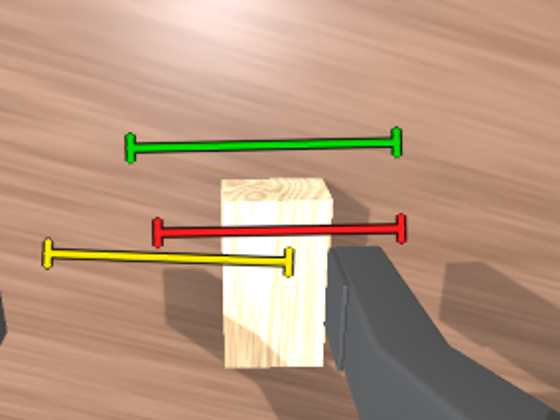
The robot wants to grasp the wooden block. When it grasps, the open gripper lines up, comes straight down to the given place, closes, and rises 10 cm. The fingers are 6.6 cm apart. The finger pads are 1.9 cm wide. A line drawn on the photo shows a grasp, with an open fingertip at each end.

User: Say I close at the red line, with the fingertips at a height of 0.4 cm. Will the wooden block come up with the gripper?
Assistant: Yes
